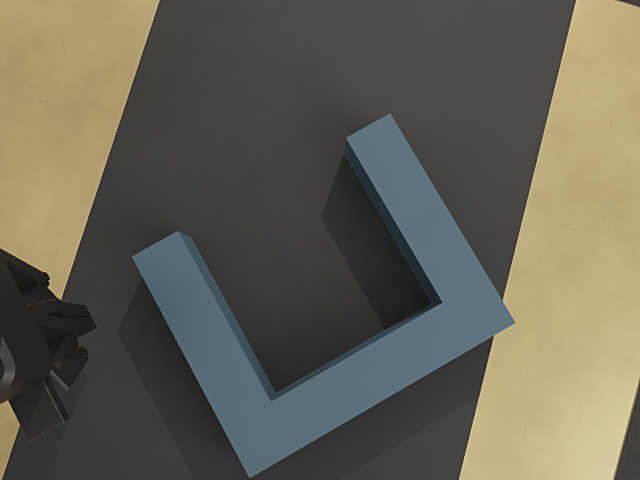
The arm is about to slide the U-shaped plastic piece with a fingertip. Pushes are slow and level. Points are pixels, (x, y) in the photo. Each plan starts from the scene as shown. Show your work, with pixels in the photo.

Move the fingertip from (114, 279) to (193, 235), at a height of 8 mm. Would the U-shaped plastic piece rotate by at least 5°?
Center of mass: (335, 313)
Looking along the push, its line passes 77 mm left of the center of mass.
Pushing on the left turns it clockwise.
Answer: Yes.

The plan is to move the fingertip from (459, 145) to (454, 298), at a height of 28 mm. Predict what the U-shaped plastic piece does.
Center of mass: (335, 313)
Looking along the push, its line passes 61 mm left of the center of mass.
Pushing on the left turns it clockwise.
Answer: It slides, and turns clockwise by about 15° (seen from above).

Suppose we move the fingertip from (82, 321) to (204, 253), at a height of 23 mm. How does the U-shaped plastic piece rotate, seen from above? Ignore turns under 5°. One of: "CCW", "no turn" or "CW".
Center of mass: (335, 313)
Looking along the push, its line passes 63 mm left of the center of mass.
Pushing on the left turns it clockwise.
Answer: CW

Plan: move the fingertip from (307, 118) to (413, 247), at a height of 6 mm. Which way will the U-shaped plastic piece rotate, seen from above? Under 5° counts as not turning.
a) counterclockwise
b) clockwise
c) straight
Center of mass: (335, 313)
Looking along the push, its line passes 58 mm left of the center of mass.
Pushing on the left turns it clockwise.
Answer: b

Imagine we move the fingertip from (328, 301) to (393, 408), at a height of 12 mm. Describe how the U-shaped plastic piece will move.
Center of mass: (335, 313)
The line of the push goes through the center of mass.
That leaves almost no lever to turn it.
Answer: It slides along with almost no turn.

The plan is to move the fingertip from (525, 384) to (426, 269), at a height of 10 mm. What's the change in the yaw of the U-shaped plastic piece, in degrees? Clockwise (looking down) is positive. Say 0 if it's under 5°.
Center of mass: (335, 313)
Looking along the push, its line passes 55 mm right of the center of mass.
Pushing on the right turns it counterclockwise.
Answer: -24

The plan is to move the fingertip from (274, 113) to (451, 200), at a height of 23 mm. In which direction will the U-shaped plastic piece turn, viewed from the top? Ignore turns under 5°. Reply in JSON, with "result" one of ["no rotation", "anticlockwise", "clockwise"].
Center of mass: (335, 313)
Looking along the push, its line passes 83 mm left of the center of mass.
Pushing on the left turns it clockwise.
Answer: {"result": "clockwise"}
